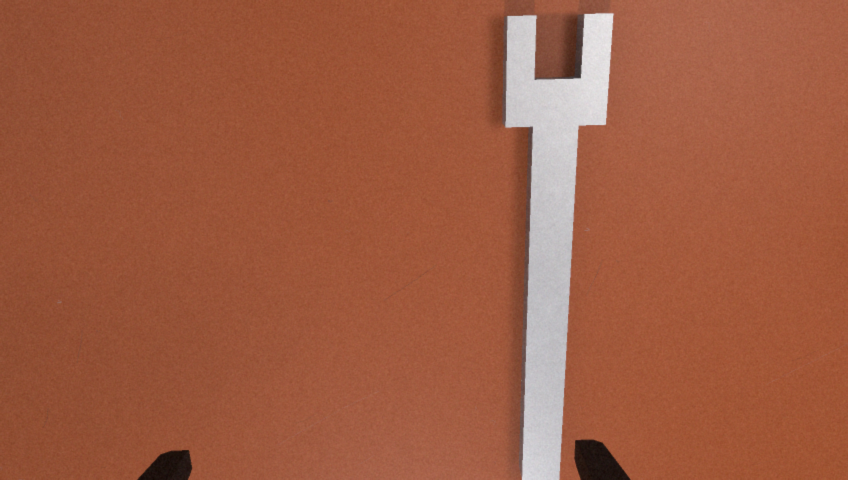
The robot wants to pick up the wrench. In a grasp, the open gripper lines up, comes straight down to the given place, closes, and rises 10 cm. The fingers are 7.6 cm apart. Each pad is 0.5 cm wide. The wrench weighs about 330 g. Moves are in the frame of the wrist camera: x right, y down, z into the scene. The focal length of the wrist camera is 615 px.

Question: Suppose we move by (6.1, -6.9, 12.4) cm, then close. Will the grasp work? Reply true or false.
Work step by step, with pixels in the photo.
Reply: Open fingertips: (460, 174) and (651, 169)
Their height above the table: 0.7 cm
Way in: clear.
The fingers overlap it by 0.4 cm from their tips.
Width at the pads: 1.6 cm
Once gripped, the pads press on it head-on.
Weight: about 330 g
Center of mass: (547, 255), 3.6 cm horizontally from the middle of where it's gripped
The pads can hold that.
Answer: true

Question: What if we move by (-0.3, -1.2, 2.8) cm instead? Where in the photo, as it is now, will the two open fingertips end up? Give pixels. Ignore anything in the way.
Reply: (220, 370) and (532, 362)
